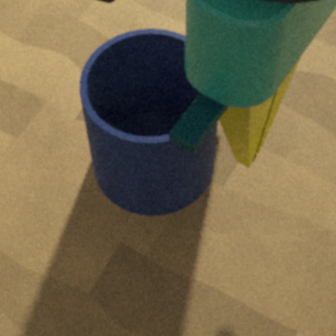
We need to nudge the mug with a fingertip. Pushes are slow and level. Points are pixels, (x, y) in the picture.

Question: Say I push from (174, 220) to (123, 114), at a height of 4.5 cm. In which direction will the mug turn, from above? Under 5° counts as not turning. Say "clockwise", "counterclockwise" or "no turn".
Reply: clockwise
